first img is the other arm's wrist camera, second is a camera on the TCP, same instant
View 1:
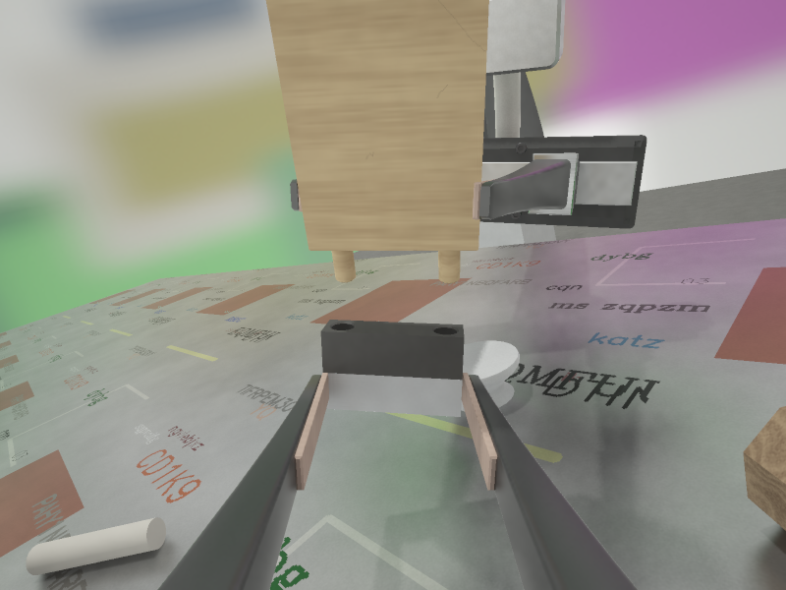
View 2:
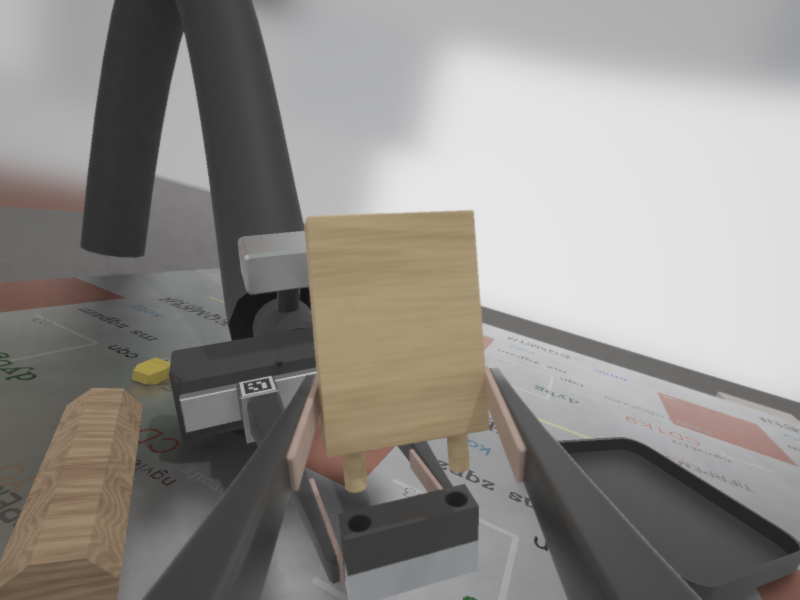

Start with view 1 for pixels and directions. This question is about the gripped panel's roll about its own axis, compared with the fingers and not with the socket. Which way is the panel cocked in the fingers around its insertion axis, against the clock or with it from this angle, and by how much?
Against the clock, 15°
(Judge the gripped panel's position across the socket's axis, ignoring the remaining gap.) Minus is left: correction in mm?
-0.9 mm
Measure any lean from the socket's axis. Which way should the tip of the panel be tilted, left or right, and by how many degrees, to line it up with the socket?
Left, 3 degrees
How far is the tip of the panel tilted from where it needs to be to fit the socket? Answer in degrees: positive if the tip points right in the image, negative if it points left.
+3°
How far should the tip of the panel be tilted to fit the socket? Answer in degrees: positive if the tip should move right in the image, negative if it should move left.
-3°
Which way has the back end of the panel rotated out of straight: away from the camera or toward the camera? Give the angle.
Toward the camera, 15°
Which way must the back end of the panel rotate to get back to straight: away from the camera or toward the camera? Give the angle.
Away from the camera, 15°
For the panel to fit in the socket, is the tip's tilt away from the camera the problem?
Yes
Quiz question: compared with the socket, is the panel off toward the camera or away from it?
Away from it
